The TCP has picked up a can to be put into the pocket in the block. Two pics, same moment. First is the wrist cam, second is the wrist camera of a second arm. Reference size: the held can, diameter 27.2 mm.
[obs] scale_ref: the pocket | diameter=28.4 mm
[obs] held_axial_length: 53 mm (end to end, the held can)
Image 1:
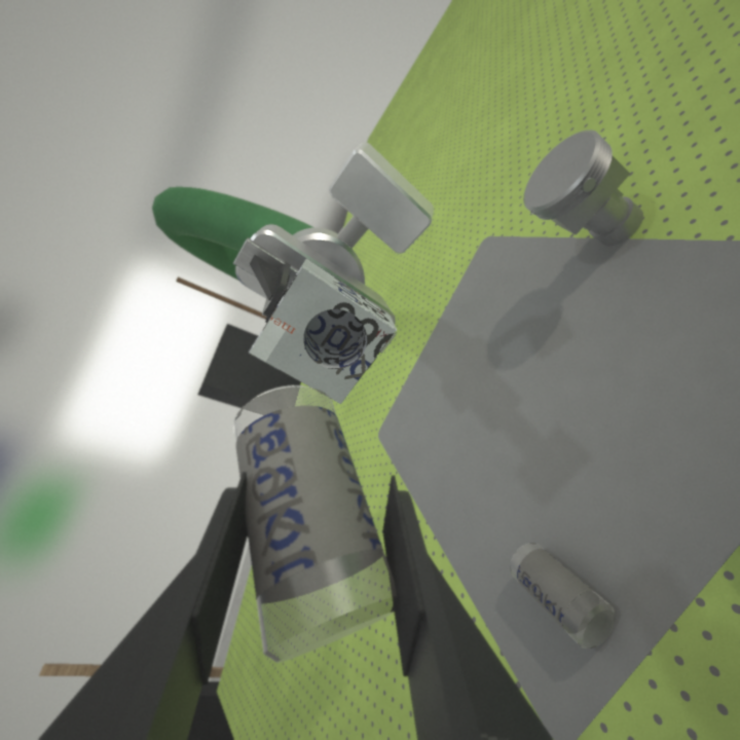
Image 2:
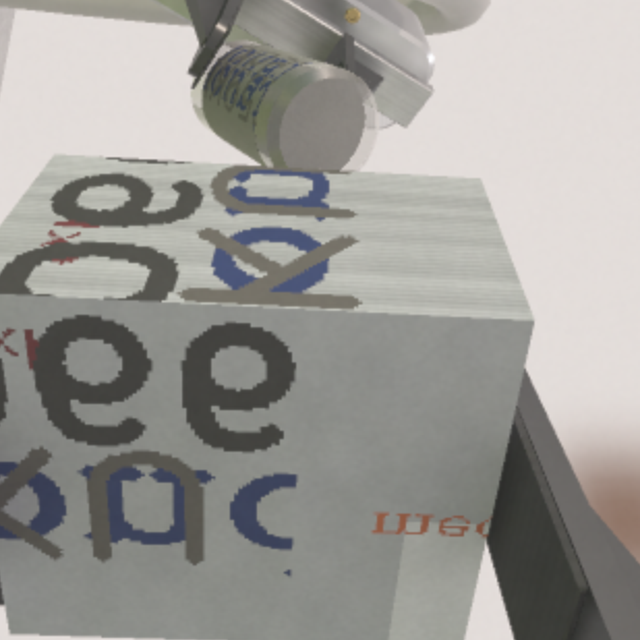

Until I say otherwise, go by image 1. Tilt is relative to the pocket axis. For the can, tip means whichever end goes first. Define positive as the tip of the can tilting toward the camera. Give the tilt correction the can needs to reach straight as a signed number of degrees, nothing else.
-24
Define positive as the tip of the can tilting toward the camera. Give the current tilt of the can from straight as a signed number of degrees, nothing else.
24
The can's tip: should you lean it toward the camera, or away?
away
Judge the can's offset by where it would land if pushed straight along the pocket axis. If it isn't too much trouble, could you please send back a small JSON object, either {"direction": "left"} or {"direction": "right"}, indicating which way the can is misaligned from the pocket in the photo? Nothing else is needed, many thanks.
{"direction": "left"}
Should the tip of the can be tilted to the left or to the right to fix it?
The tip should be tilted to the right.
